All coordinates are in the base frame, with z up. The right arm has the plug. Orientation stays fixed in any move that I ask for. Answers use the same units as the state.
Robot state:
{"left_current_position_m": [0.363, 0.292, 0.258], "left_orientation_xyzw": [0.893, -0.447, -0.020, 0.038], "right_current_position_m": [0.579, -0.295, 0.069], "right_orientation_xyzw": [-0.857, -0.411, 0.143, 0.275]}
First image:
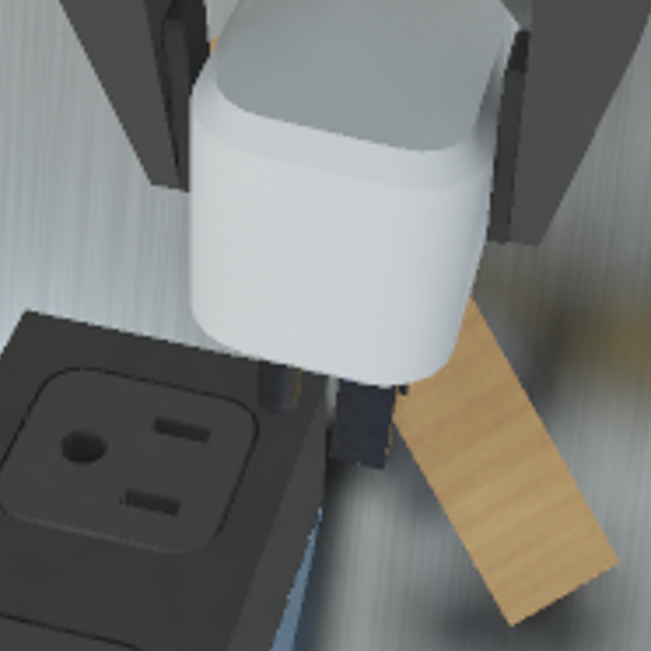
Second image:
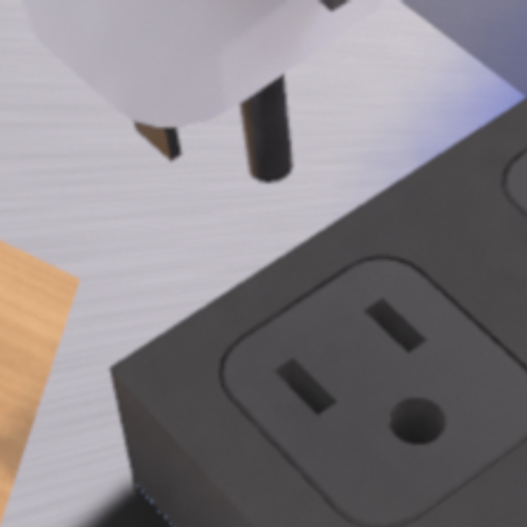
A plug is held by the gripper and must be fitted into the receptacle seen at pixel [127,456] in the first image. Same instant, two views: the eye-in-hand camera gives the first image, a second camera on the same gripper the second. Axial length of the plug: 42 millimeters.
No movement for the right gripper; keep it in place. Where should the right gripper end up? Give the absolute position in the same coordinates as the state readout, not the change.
[0.579, -0.295, 0.069]
